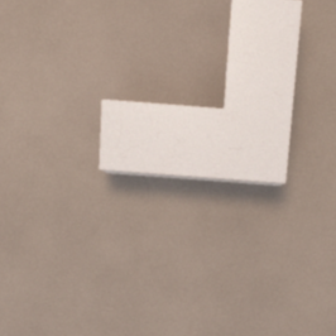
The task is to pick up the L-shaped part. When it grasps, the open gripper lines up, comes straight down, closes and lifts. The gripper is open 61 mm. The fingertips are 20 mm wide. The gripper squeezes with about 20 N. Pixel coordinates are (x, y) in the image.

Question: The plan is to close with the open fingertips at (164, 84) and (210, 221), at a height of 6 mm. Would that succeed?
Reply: Yes.
